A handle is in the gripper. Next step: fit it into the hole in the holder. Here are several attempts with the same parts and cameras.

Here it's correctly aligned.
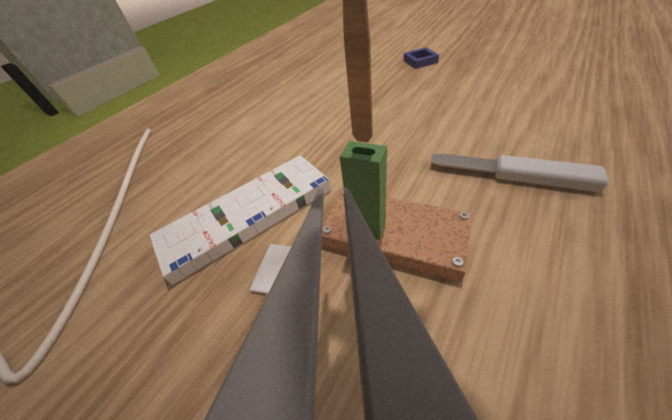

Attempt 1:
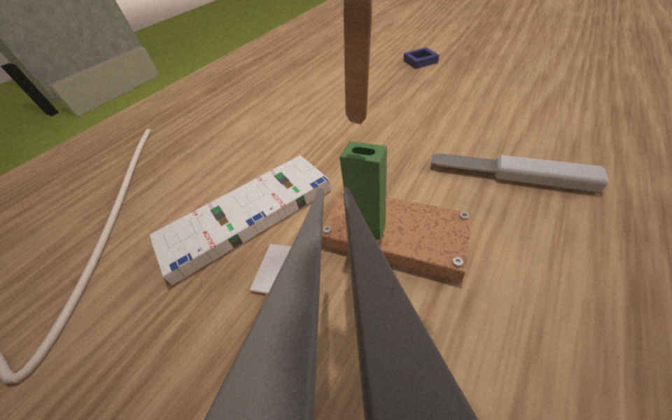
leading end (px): [355, 121]
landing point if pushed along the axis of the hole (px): [357, 149]
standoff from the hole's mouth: 17.7 mm

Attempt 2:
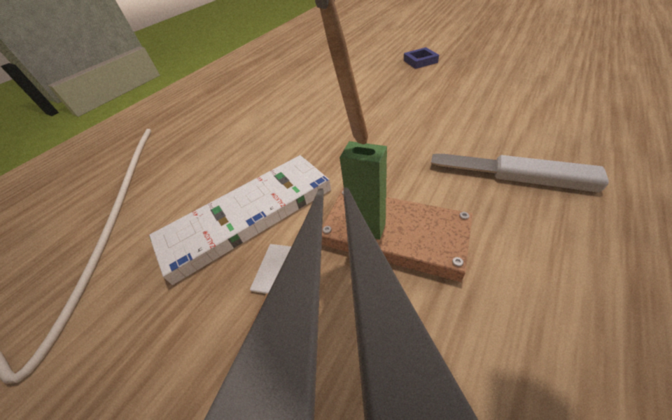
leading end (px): [362, 142]
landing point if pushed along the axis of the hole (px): [362, 150]
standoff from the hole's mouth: 5.0 mm

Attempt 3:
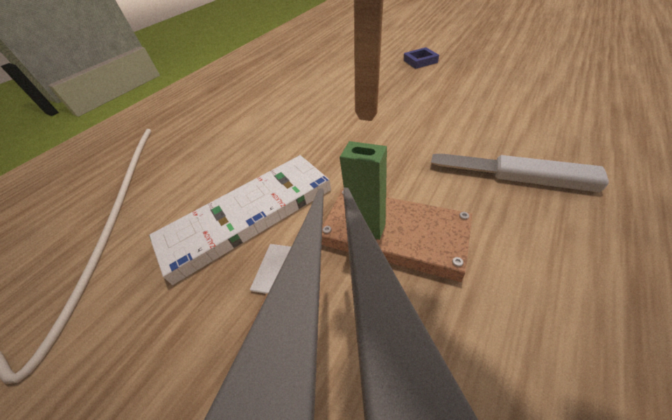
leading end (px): [365, 119]
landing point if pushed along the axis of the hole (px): [367, 152]
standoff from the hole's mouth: 20.5 mm

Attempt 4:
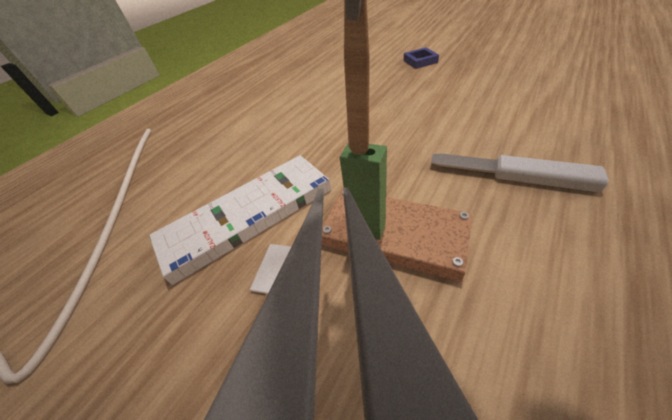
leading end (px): [358, 153]
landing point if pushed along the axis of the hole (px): [358, 153]
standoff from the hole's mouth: 0.3 mm

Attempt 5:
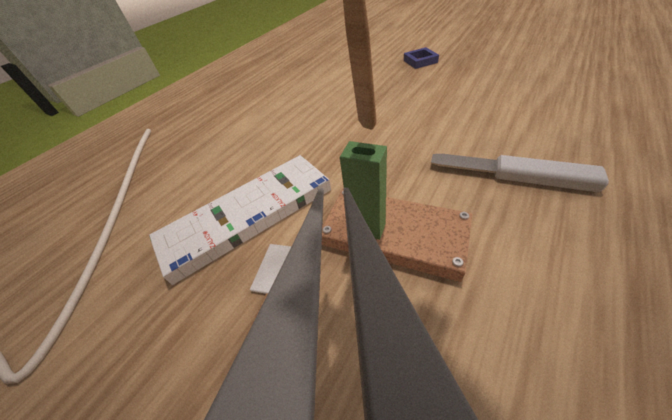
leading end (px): [368, 127]
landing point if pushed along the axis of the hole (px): [368, 141]
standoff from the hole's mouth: 9.2 mm

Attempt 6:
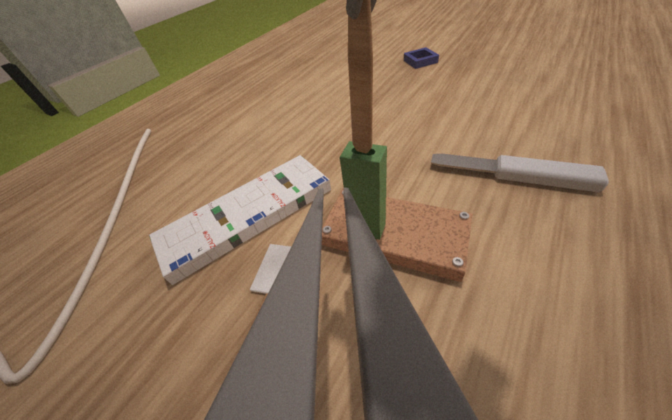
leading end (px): [362, 150]
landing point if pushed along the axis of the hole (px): [362, 153]
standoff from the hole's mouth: 1.6 mm

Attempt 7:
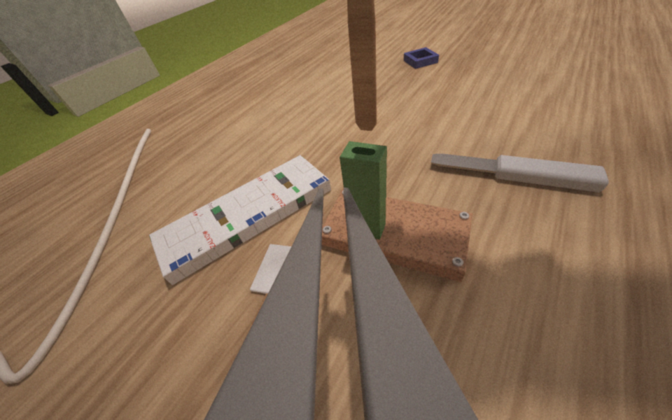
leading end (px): [366, 129]
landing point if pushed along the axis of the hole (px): [367, 149]
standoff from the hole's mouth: 13.2 mm
